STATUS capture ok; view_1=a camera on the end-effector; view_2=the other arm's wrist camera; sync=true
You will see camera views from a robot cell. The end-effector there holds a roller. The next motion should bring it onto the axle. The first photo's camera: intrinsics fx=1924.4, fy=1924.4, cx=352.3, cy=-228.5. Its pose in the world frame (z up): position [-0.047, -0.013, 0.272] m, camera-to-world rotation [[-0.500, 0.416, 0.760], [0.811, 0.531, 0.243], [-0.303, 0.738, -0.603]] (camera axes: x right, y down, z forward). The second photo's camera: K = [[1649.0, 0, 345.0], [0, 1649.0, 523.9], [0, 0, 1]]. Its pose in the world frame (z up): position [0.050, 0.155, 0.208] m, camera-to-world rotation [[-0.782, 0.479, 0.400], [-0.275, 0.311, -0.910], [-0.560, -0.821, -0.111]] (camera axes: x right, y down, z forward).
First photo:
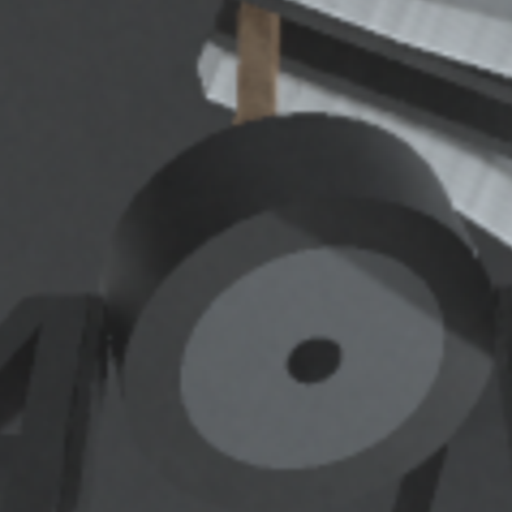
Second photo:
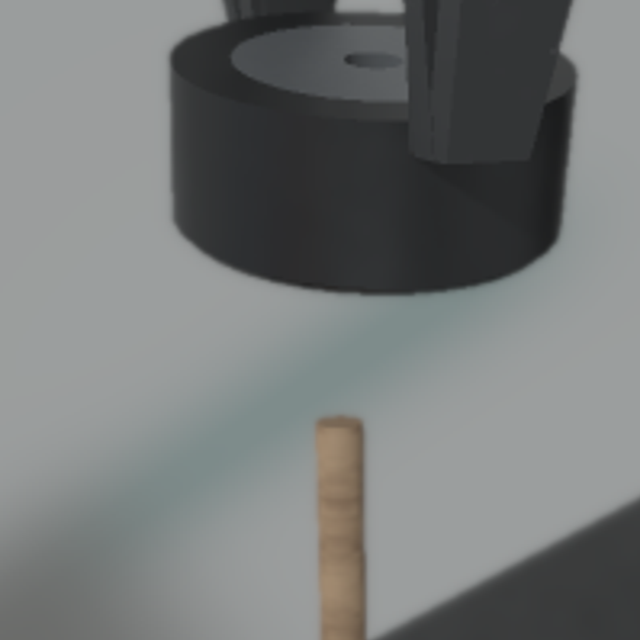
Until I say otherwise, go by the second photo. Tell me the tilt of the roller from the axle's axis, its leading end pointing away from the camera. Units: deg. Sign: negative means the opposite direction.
12

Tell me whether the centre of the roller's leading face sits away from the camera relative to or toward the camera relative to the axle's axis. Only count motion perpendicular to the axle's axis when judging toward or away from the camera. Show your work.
The second photo: leading end at [366, 224], axle at [339, 421]
The first photo: leading end at [279, 261], axle at [255, 169]
Let g be the gap along the axis, d the offset away from the second photo's camera, and s the offset to the right in the second photo
s ≈ 2.2 mm
In the second photo it looks 14.3 mm out along the axis: 0.97 g + 0.26 d = 14.3
In the first photo it looks 2.1 mm across the axis (right is positive): -0.95 d + 0.3 s = 2.1
Solving: g = 15.1 mm, d = -1.5 mm
So: Toward

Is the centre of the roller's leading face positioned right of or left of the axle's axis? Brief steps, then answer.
Leading end at [366, 224], axle at [339, 421]
Gap along the axis ≈ 15.2 mm
Pushed straight on, it lands at [368, 426]
Its miss has a component of 28.9 px right
Scale that way ≈ 13.15 px/mm
Offset = 28.9 / 13.15 = 2.2 mm
So: Right

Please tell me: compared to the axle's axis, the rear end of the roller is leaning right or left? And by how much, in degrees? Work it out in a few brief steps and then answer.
Leading end at [366, 224]
10 mm back along its center line: [372, 87]
If it were straight, that would be at [364, 82]
The difference has a component of 7.5 px right
At about 14.25 px/mm, that's 7.5 / 14.25 = 0.5 mm
Its rear end leans asin(0.5 / 10) = 3° that way, so its leading end points left
So: Right, 3°
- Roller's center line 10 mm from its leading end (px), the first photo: [308, 343]
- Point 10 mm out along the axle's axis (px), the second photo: [337, 292]
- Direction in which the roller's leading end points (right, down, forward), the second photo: [-0.04, 0.86, 0.51]
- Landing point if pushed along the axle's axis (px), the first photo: [279, 153]

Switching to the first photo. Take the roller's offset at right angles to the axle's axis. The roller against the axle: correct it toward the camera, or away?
away
